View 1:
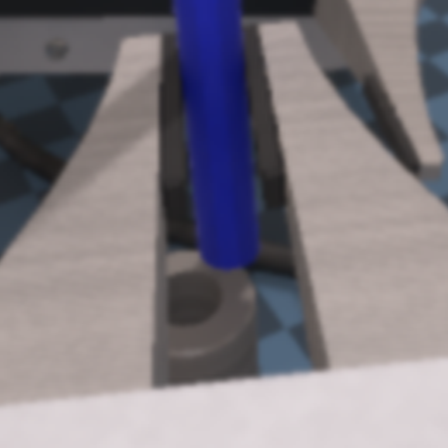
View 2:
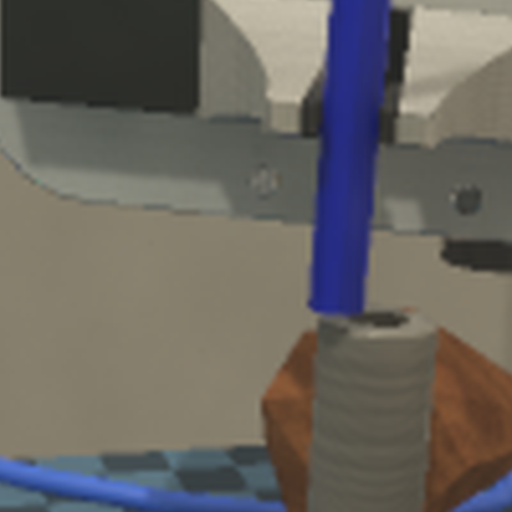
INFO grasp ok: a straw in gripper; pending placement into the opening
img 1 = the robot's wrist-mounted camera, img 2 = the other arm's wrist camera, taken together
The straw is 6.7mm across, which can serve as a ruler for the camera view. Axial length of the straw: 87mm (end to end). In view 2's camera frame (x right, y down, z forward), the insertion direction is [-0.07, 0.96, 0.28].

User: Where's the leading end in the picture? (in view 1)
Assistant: [229, 248]
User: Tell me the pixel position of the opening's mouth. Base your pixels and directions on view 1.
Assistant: [186, 297]
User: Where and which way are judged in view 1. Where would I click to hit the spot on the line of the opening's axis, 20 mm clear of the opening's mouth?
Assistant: [172, 137]
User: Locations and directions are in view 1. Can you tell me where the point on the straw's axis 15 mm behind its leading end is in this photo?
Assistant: [218, 128]
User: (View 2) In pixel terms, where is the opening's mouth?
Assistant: [378, 318]
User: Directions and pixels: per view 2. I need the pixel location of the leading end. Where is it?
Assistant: [336, 308]
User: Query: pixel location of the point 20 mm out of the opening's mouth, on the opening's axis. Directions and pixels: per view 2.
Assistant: [390, 153]
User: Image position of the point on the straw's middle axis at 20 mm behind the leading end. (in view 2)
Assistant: [349, 137]
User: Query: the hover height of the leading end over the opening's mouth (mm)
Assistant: 2.0
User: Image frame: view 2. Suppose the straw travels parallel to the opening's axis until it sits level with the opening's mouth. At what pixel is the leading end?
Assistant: [335, 324]
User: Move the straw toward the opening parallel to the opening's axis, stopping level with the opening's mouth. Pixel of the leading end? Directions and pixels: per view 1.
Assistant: [230, 263]
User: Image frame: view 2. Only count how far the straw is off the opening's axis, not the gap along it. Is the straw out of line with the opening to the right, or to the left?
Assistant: left
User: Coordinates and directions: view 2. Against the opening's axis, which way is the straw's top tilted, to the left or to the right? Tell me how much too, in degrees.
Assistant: 1° right
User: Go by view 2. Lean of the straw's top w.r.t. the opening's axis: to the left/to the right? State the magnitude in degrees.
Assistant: 1° right
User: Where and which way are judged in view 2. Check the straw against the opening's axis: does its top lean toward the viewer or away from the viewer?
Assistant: Toward
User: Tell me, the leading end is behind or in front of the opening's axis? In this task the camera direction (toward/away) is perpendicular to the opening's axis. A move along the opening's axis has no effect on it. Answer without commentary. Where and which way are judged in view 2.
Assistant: In front
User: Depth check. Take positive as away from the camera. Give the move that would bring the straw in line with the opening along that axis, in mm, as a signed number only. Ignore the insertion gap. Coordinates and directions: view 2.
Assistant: +4.2
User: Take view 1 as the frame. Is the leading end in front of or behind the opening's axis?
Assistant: Behind
